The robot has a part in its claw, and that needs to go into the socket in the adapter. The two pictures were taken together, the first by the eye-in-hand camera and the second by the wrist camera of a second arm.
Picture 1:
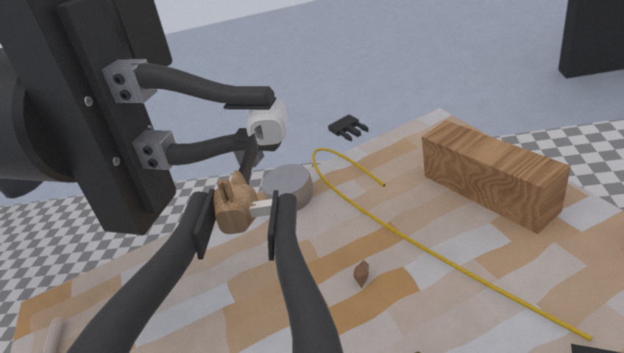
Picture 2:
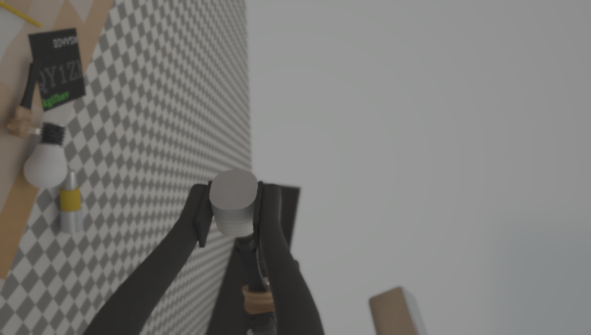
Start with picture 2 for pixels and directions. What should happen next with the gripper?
Tilt the part's back end 4° to the left, pivoting on its tip. Roll it 4° clockwise, as seen from its back end. Shift the part 1 mm to the left and 2 mm away from the viewer. Then slide it straight in.
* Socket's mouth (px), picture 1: [258, 132]
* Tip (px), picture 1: [253, 139]
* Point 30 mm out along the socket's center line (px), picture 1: [252, 170]
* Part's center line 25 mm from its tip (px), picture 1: [246, 169]
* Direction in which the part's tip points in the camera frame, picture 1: [0.00, -0.53, 0.85]
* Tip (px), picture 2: [244, 241]
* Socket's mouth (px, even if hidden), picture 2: [238, 226]
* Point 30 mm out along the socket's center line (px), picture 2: [245, 267]
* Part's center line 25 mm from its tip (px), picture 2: [253, 275]
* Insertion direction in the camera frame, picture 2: [0.00, -0.69, -0.73]
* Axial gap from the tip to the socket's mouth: 8 mm
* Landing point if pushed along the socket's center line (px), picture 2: [242, 229]
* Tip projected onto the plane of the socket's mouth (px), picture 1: [255, 130]

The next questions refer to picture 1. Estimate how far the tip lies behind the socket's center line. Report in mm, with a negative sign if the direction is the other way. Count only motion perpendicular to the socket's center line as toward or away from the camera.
-1

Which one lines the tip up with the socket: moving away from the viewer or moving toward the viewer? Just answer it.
Away
